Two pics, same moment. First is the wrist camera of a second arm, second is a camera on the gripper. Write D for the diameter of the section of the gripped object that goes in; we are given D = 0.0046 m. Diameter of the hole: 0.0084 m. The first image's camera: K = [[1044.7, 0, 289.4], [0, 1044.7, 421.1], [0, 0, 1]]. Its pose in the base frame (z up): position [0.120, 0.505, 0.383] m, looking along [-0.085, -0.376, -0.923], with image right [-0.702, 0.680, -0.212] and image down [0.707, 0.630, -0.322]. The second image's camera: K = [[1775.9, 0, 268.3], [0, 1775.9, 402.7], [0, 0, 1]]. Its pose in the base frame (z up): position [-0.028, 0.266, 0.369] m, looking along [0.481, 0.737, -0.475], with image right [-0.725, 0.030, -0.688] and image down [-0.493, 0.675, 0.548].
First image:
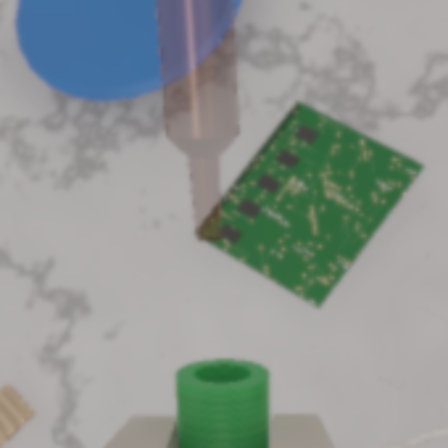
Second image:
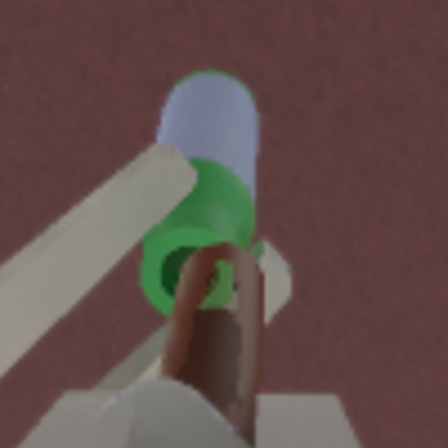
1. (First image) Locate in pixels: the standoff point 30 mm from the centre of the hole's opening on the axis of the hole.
(217, 161)
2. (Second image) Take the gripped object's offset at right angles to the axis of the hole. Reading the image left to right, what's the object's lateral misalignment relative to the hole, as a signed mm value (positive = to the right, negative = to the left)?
+5 mm
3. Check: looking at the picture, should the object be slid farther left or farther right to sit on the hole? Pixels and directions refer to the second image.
Farther left
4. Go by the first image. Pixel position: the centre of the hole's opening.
(222, 373)
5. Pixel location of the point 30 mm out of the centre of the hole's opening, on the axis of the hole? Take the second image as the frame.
(179, 345)
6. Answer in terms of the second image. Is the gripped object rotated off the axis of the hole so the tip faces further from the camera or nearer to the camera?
Further
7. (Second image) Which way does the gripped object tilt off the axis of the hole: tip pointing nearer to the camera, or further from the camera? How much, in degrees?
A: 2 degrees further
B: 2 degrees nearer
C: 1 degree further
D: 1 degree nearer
A
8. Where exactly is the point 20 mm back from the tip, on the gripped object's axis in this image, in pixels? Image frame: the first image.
(200, 96)
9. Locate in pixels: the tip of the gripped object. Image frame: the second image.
(225, 254)
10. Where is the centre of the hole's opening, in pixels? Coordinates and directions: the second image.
(189, 274)
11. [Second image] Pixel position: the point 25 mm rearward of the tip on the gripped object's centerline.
(218, 308)
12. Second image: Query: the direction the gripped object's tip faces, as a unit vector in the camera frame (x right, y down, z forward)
[0.01, -0.33, 0.95]
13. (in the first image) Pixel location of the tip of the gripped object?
(208, 239)
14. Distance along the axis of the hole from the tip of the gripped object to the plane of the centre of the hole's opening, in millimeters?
18 mm
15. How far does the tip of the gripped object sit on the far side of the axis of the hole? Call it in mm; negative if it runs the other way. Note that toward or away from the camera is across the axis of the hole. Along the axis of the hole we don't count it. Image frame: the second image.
-9
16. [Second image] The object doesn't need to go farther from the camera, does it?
Yes, it does.
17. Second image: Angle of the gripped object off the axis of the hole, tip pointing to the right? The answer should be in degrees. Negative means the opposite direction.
+1
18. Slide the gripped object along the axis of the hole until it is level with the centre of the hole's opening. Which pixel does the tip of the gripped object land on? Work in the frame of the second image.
(228, 219)
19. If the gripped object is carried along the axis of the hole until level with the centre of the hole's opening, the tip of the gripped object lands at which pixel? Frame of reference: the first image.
(211, 353)
